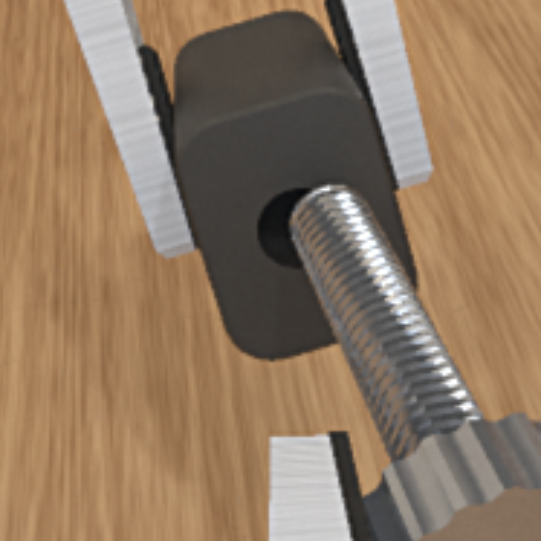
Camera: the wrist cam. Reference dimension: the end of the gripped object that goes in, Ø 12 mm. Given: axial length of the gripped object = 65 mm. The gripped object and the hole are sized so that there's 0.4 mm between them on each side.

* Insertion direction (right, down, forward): [-0.09, -0.24, 0.97]

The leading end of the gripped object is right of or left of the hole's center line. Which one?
Right
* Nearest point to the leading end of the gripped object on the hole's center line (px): (303, 241)
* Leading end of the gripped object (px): (328, 217)

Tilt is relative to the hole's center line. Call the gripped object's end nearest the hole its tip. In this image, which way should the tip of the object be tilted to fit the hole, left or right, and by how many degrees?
Right, 5 degrees

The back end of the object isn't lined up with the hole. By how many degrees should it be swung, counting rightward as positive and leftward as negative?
-5°
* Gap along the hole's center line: 5 mm
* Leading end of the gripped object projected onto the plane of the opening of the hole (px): (323, 205)
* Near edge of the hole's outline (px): (287, 190)
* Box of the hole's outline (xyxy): [257, 188, 341, 268]
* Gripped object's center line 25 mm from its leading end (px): (383, 329)
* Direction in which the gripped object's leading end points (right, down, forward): [-0.25, -0.46, 0.85]

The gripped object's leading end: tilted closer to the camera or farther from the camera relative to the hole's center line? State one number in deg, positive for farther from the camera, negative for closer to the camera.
-16

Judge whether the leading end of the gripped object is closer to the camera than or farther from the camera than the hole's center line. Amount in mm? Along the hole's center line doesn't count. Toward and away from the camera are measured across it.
2 mm closer

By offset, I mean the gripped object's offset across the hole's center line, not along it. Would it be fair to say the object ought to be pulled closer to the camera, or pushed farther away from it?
pushed
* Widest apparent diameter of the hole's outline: 86 px
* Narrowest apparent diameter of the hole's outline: 79 px
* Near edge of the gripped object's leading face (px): (319, 186)
